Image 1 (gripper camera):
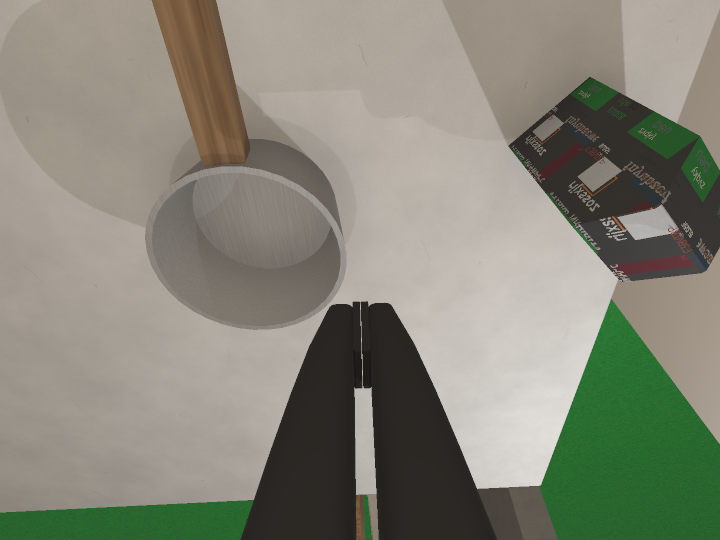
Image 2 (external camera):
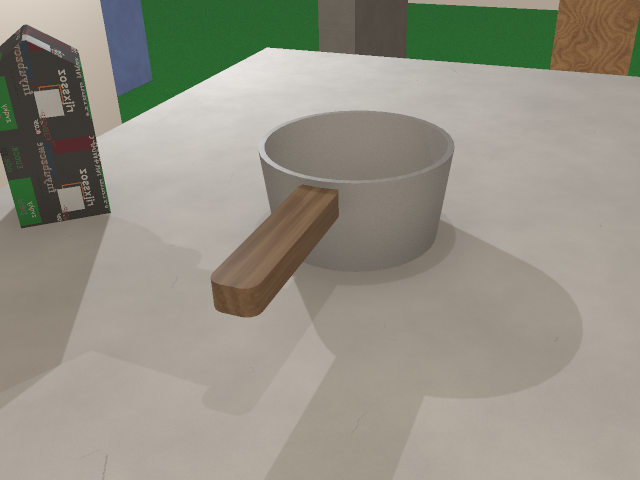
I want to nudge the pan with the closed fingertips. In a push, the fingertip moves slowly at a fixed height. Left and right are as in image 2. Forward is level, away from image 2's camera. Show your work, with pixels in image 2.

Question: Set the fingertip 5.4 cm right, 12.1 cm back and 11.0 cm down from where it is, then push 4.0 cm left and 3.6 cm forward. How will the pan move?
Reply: Center of mass: (351, 200)
Path: (314, 286) to (226, 244)
Looking along the push, its line passes 11.2 cm left of the center of mass.
Pushing on the left turns it clockwise.
Answer: It slides, and turns clockwise by about 20° (seen from above).
